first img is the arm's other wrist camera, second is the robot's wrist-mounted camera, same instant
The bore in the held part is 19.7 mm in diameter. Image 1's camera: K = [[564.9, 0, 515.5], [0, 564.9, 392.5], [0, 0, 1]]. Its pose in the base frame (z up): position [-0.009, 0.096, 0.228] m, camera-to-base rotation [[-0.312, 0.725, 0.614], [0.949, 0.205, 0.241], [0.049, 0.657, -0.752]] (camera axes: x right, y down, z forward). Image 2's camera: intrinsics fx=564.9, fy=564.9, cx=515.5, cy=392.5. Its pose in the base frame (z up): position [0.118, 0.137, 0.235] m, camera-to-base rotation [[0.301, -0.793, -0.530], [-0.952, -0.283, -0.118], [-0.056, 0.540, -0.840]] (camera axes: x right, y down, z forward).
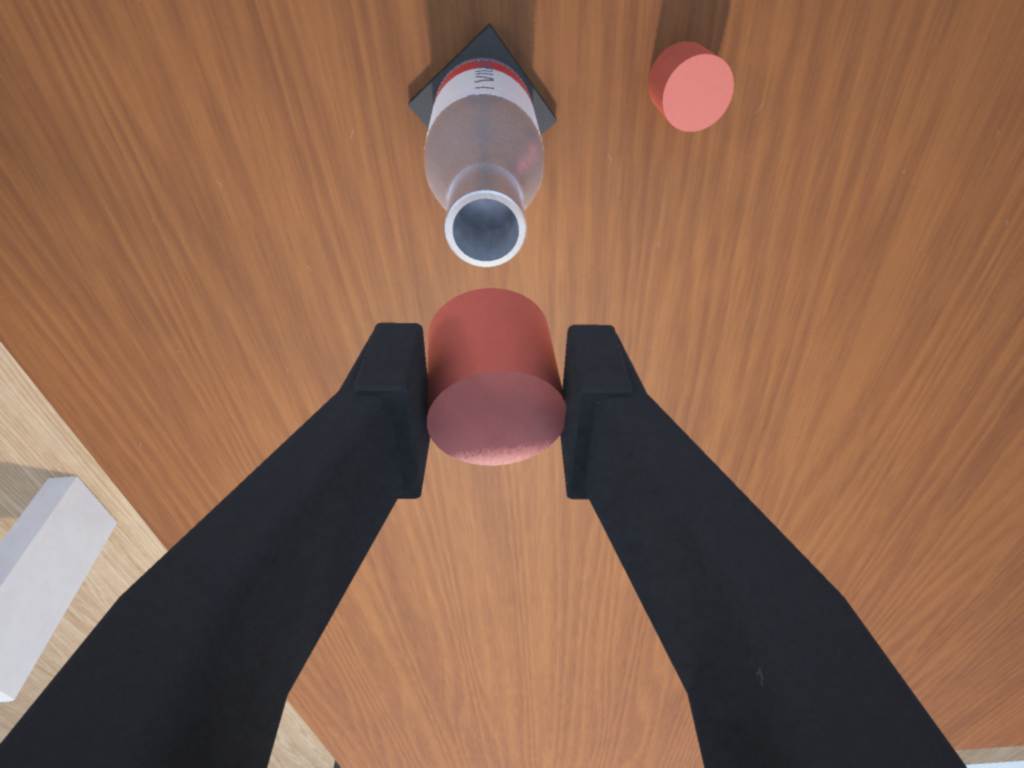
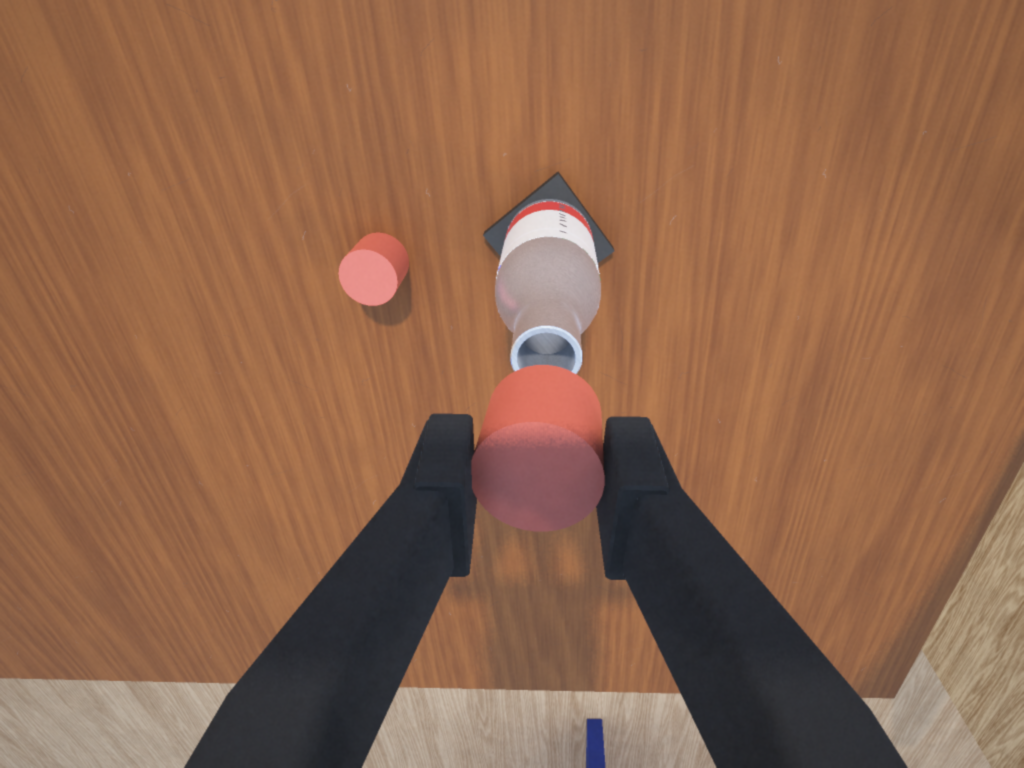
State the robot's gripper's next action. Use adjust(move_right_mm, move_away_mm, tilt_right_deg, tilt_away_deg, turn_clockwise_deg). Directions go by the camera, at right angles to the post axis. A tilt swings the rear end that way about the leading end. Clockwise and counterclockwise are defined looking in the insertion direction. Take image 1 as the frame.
adjust(-0.2, -5.9, -3, -4, 0)
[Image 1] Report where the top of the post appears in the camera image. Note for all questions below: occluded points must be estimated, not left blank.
(485, 231)
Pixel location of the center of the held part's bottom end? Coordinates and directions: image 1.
(488, 337)
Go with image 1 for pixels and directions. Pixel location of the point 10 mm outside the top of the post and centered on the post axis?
(486, 251)
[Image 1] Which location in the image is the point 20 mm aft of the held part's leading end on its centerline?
(496, 412)
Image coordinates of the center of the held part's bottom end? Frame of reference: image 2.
(544, 415)
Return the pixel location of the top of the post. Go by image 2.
(546, 359)
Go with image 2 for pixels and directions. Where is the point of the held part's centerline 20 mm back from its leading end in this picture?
(537, 472)
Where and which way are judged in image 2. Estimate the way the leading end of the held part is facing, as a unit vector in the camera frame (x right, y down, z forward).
[0.11, -0.47, 0.87]
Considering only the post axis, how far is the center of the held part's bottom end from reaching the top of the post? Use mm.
34.6 mm
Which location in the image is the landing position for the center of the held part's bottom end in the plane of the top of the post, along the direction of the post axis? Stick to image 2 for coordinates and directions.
(546, 339)
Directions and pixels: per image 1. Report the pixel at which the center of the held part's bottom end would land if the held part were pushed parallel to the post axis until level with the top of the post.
(487, 254)
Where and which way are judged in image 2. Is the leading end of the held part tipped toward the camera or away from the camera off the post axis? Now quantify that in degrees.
Away, 4 degrees
